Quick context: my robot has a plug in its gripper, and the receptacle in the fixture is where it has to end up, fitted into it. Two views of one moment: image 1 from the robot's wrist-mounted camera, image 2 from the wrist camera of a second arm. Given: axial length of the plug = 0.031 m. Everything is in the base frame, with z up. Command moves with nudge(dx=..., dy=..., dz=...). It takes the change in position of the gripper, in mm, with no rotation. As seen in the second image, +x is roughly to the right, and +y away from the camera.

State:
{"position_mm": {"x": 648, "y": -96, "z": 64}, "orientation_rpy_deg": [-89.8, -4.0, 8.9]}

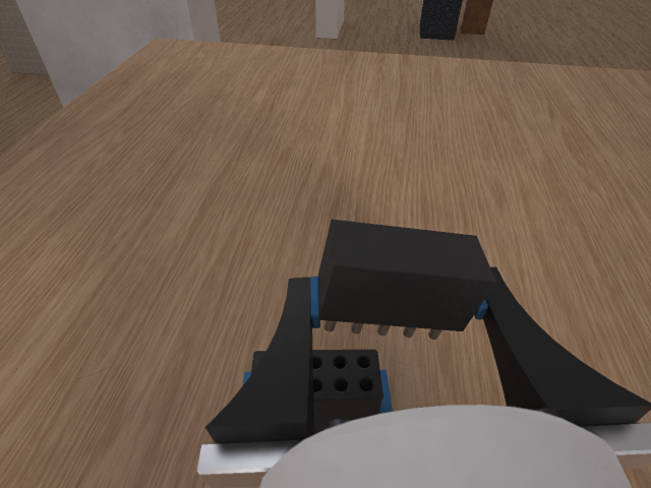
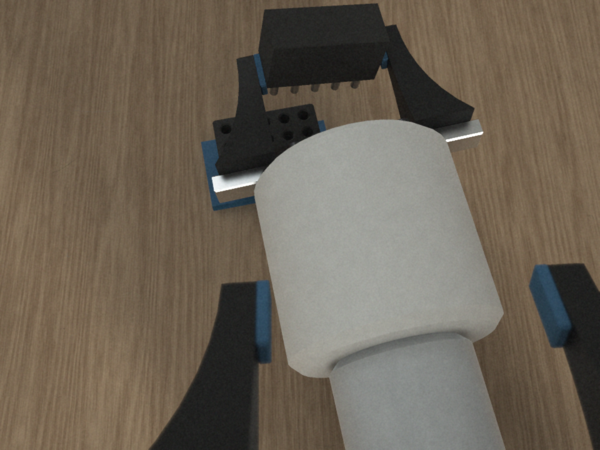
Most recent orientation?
[-89.8, -4.0, 8.9]
